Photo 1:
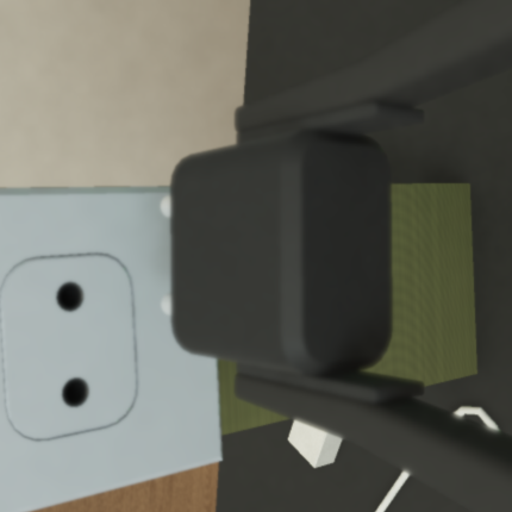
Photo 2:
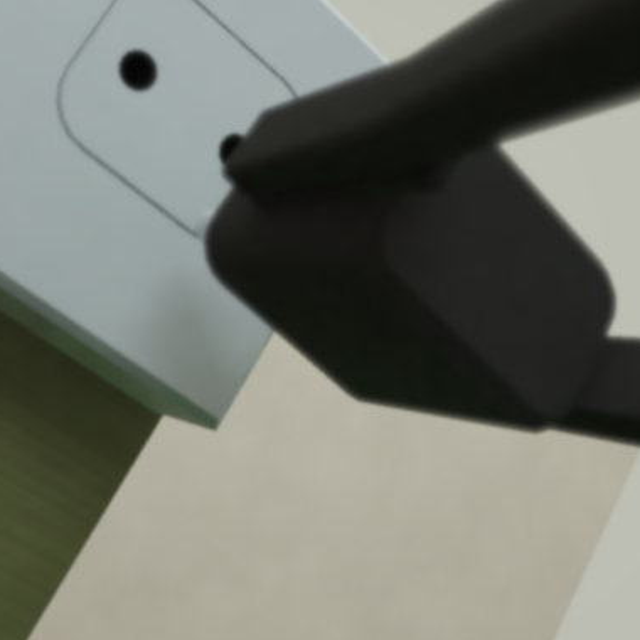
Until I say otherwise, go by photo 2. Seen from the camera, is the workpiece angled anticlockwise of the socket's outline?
No

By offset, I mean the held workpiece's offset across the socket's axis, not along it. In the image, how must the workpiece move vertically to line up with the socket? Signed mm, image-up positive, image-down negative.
+23 mm

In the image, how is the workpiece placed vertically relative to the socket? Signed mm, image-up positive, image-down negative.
-23 mm

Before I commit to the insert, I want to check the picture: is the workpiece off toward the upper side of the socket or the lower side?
It's off toward the lower side in the picture.

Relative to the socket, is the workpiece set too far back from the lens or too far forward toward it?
Too far back from the lens, 2 mm.

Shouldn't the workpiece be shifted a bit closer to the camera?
Yes

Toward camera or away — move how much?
2 mm toward the camera.
